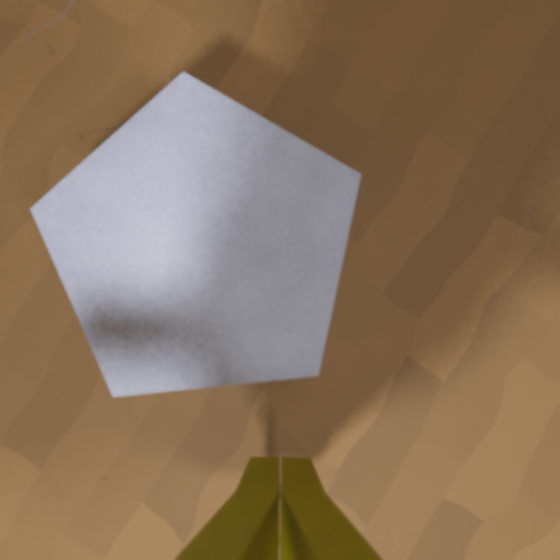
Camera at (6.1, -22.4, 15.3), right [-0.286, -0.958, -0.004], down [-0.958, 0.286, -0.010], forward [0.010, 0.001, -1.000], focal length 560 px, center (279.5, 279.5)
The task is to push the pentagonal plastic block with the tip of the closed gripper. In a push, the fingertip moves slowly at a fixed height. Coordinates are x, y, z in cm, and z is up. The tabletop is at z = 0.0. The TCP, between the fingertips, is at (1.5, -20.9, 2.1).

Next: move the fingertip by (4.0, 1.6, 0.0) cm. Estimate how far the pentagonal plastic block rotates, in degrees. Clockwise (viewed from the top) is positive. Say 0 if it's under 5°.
18

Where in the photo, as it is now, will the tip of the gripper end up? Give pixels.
(166, 346)

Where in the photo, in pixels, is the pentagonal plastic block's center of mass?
(211, 250)

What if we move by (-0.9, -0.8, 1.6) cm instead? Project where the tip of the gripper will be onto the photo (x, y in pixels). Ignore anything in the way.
(330, 552)

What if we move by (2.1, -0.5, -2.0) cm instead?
(275, 386)
